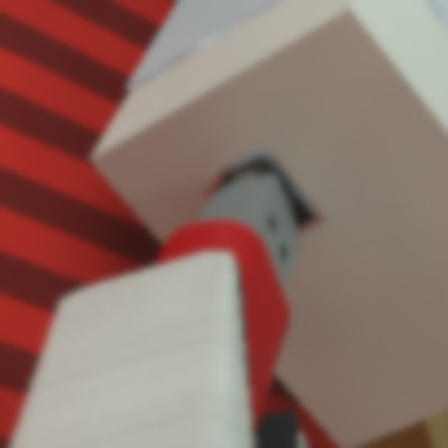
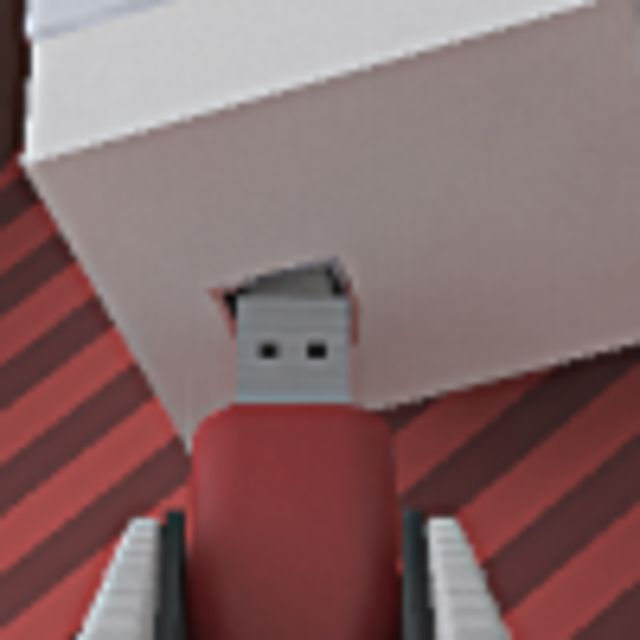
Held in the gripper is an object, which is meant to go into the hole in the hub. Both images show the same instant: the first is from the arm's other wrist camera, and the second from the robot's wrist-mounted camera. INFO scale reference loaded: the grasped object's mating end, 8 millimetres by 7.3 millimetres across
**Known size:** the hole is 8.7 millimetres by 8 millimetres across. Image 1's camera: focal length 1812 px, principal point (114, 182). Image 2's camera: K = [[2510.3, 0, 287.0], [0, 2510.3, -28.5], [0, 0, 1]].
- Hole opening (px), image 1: (259, 202)
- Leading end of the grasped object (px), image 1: (254, 212)
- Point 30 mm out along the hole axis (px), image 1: (173, 393)
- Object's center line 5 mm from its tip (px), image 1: (243, 240)
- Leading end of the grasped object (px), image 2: (292, 332)
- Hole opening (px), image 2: (293, 313)
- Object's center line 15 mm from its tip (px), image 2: (293, 481)
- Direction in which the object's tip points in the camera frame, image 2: [0.00, -0.57, 0.82]
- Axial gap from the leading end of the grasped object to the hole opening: 2 mm
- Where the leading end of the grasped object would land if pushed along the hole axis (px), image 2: (292, 313)
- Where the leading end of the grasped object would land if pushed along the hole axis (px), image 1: (259, 201)
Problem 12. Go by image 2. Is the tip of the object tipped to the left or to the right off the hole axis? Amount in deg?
1 degree right
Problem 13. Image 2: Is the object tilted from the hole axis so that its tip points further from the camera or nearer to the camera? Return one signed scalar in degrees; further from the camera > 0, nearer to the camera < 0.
+4
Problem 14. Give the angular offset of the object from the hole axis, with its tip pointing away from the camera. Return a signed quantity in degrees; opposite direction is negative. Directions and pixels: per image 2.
+4
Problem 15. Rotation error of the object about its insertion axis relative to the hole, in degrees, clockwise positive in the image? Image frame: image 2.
+20
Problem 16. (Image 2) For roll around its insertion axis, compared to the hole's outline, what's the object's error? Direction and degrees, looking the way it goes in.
Clockwise 20°
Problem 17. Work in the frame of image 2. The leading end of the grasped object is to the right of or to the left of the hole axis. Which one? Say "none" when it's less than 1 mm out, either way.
none
